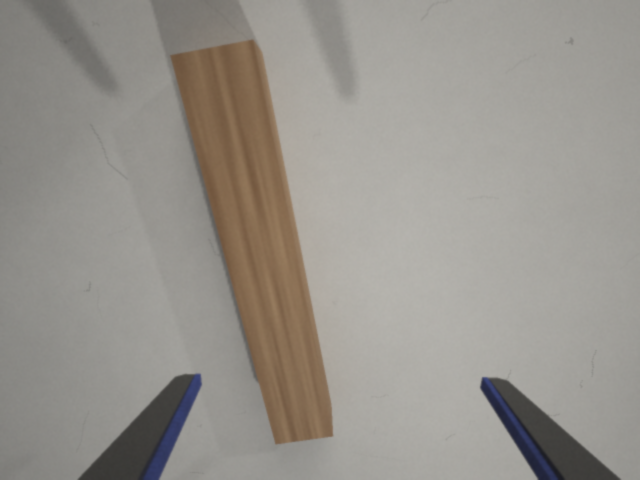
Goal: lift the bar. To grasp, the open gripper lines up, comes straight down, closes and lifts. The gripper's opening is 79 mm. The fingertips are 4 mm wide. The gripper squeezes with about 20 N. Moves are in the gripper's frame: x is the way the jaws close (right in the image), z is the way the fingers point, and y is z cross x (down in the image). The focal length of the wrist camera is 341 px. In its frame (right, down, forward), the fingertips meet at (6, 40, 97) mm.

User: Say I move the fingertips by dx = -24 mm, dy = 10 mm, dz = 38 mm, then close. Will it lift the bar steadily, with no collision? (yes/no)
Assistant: no

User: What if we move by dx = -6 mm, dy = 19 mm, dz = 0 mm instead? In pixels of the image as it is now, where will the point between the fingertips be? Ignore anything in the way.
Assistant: (320, 431)

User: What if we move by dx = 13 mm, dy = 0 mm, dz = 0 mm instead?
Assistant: (387, 380)
